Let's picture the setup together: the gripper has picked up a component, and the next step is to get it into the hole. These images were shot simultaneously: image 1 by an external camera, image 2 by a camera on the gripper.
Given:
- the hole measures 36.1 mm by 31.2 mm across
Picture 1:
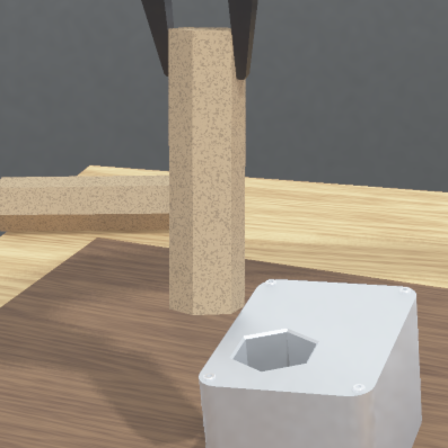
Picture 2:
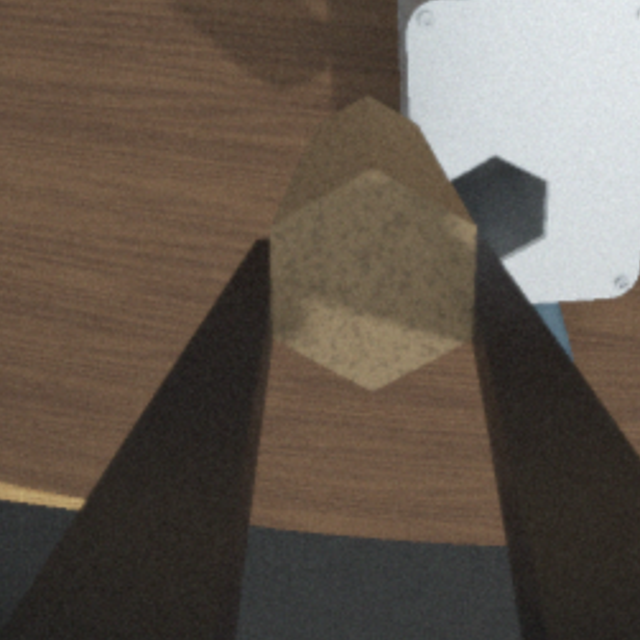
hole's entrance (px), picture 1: (274, 349)
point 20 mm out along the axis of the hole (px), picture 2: (504, 245)
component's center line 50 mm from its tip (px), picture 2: (368, 187)
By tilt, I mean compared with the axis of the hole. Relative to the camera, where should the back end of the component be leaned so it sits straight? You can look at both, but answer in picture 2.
Away from the camera
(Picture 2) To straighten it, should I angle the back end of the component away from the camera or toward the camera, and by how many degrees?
Away from the camera, 14 degrees
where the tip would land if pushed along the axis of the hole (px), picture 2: (367, 145)
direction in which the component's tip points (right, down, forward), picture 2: [0.00, -0.16, 0.99]
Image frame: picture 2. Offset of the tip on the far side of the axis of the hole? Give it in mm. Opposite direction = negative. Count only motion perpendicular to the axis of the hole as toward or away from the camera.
-28.7
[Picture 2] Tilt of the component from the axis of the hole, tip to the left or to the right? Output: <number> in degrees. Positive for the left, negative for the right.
3
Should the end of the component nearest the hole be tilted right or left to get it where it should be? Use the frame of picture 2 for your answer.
right
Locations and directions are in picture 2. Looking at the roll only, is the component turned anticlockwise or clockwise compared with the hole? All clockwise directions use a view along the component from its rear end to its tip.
clockwise
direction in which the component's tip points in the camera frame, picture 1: [-0.01, 0.99, 0.16]
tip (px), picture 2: (367, 153)
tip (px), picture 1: (207, 307)
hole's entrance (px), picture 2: (493, 212)
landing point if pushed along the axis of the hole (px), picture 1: (208, 318)
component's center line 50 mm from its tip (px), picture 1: (207, 193)
